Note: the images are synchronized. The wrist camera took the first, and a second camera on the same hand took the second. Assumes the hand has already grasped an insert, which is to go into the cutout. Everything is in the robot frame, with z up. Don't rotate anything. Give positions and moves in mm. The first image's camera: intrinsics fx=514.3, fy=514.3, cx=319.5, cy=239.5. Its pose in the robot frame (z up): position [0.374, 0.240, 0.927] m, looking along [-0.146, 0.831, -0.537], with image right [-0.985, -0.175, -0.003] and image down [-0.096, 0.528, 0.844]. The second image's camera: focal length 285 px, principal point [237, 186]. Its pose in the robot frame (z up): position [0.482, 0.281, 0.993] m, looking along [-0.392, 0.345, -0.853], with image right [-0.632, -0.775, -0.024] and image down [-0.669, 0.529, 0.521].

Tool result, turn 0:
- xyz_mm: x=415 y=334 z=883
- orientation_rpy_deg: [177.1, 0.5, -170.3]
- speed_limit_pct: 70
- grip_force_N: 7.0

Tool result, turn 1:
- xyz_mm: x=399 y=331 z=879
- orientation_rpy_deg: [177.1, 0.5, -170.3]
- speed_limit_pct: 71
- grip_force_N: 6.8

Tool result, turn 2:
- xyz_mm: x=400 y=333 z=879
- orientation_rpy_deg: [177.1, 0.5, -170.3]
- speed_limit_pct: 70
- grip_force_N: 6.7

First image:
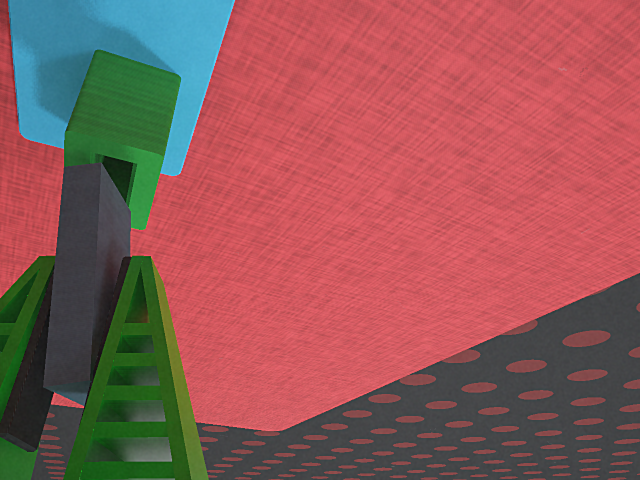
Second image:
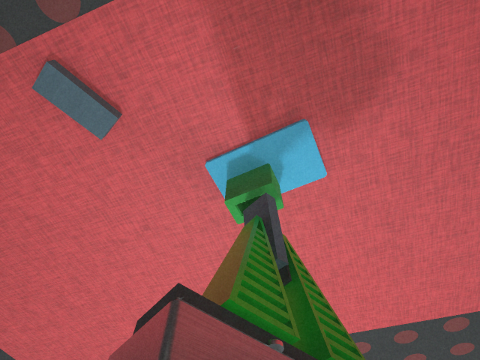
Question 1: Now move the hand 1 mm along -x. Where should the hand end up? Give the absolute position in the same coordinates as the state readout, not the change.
x=399 y=333 z=879
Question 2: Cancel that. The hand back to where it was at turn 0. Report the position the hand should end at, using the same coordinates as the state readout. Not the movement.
x=415 y=334 z=883
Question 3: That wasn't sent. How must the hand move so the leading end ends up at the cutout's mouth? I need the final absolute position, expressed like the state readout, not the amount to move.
x=399 y=337 z=875
